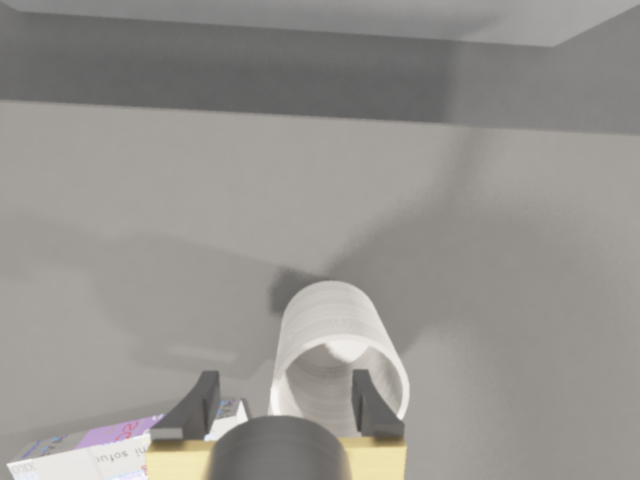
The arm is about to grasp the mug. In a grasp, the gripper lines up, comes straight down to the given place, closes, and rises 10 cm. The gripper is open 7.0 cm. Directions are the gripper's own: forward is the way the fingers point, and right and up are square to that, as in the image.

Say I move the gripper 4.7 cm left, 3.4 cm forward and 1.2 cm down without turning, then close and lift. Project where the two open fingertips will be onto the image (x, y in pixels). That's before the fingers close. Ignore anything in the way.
(160, 367) and (271, 366)

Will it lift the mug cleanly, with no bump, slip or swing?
No
